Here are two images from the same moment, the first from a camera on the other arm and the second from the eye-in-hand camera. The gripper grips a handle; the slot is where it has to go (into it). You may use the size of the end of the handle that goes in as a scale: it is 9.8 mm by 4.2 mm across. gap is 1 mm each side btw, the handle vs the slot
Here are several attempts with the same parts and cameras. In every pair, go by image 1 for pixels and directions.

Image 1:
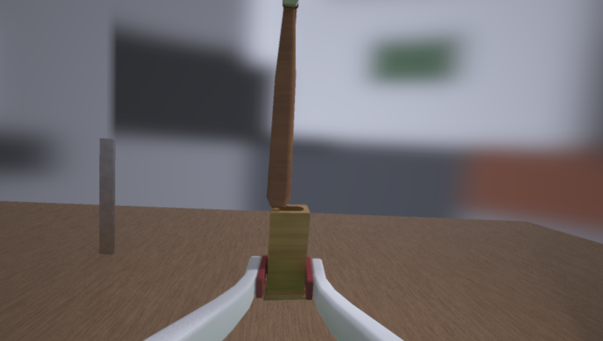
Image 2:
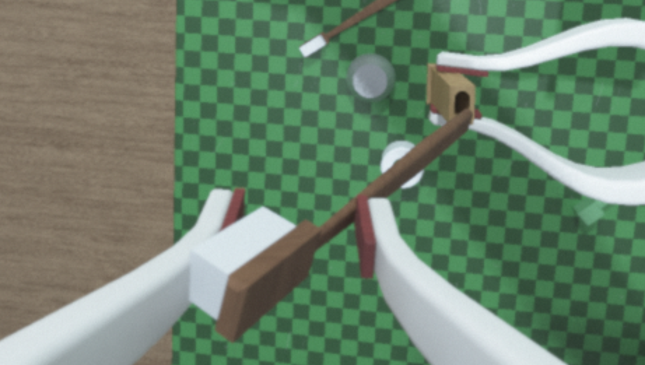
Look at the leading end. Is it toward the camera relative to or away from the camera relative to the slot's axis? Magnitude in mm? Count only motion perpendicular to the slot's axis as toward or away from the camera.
2.8 mm toward
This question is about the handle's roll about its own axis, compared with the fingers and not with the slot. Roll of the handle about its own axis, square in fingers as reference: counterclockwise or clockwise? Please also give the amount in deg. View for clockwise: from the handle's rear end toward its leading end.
12° clockwise
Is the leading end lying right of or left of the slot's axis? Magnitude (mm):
4.7 mm left
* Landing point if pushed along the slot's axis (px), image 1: [277, 210]
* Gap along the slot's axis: 1.2 mm

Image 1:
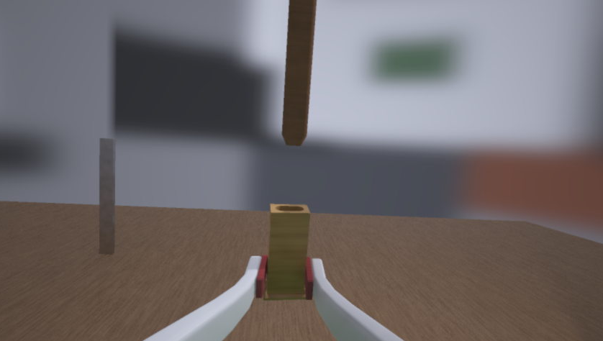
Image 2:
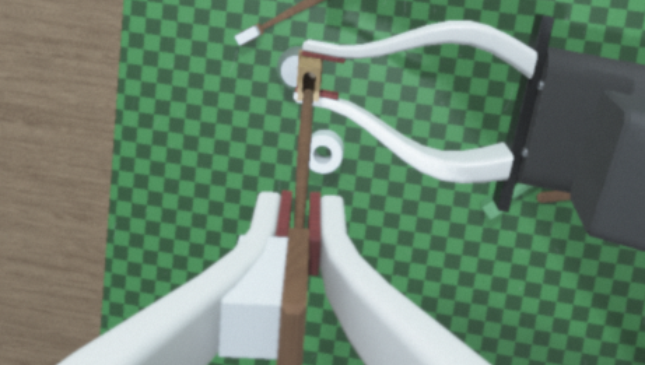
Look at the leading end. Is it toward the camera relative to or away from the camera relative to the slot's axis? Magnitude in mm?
0.0 mm
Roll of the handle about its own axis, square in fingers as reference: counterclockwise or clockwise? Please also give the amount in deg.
0°
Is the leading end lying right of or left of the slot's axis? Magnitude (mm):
0.0 mm
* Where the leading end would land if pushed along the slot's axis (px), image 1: [289, 208]
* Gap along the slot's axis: 26.1 mm

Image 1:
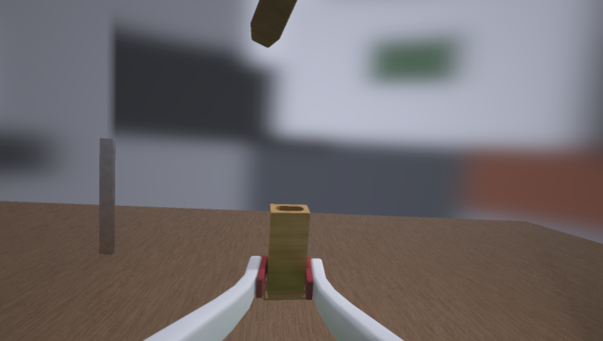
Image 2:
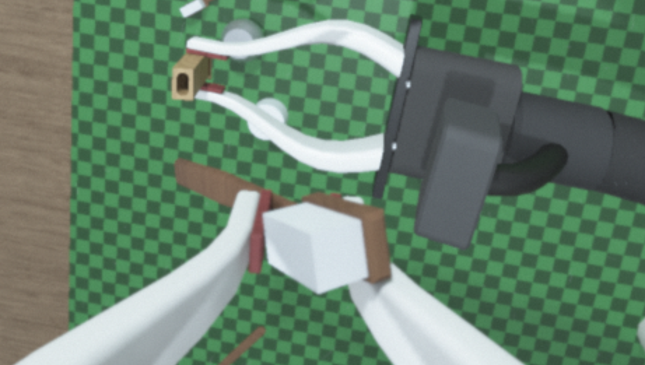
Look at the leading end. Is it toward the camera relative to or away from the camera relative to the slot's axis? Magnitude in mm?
14.3 mm toward
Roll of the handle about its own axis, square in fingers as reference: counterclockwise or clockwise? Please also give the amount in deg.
12° counterclockwise
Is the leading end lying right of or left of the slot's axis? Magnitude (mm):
13.4 mm left
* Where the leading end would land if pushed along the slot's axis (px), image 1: [253, 220]
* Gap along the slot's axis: 59.4 mm

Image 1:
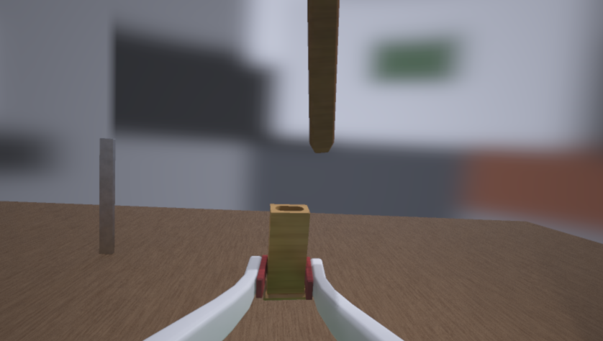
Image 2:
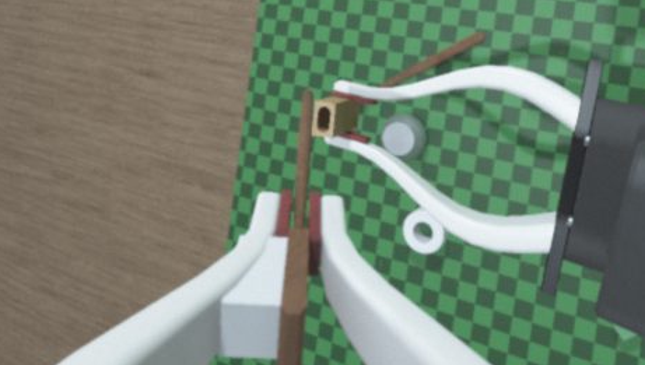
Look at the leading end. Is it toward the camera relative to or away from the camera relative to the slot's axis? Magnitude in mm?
1.5 mm away
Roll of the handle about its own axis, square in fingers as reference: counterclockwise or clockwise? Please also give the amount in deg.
0°
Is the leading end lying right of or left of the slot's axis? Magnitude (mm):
11.2 mm right
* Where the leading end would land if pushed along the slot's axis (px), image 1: [316, 209]
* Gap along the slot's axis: 24.3 mm

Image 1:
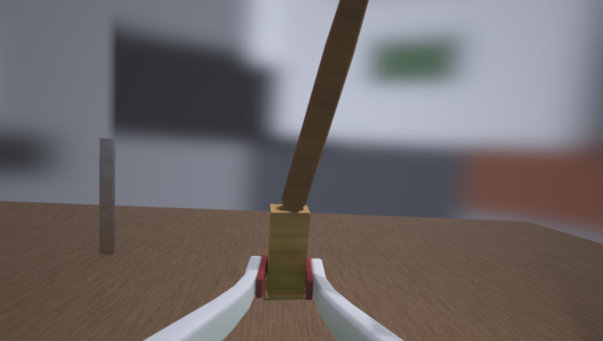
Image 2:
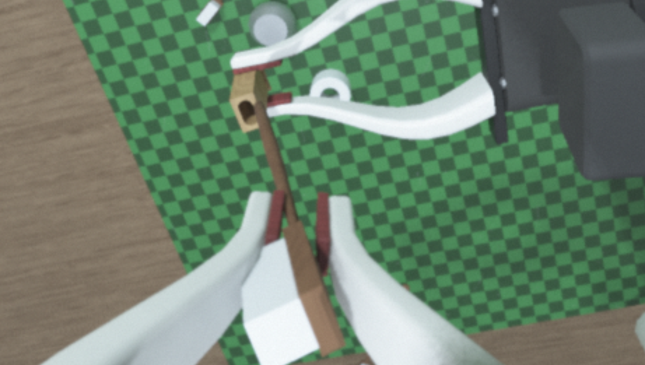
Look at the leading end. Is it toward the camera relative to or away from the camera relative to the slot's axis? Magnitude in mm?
5.5 mm toward
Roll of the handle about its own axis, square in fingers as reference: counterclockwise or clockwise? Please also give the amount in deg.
24° counterclockwise
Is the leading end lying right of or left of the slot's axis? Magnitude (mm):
0.6 mm right
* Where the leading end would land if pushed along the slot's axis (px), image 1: [290, 213]
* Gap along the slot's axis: 1.2 mm
